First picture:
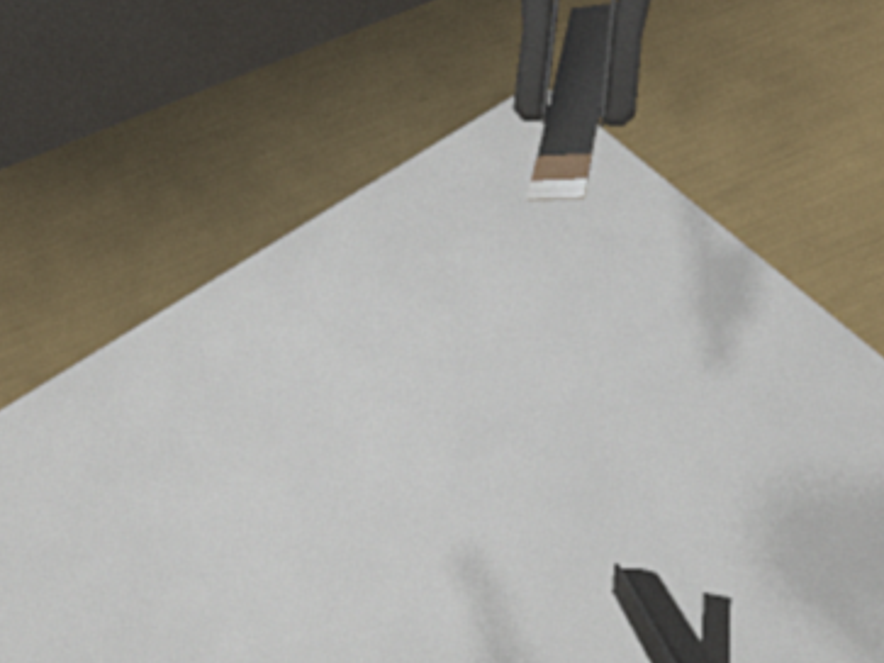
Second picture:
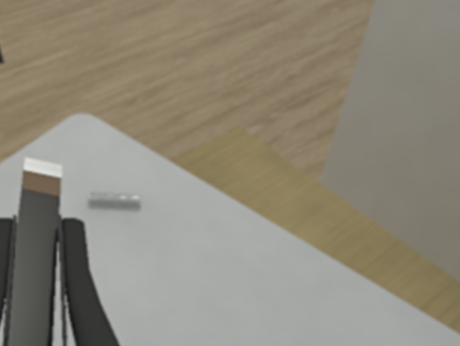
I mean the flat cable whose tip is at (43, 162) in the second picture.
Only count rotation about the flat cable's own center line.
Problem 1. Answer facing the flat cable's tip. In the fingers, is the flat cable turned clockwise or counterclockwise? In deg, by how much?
13° counterclockwise

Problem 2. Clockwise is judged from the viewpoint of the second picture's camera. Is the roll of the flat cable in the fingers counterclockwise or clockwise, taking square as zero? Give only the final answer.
clockwise

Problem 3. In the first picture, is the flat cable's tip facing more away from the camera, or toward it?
toward

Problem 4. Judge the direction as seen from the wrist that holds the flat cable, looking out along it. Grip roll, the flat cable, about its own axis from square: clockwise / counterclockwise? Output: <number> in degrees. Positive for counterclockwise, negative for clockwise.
-13
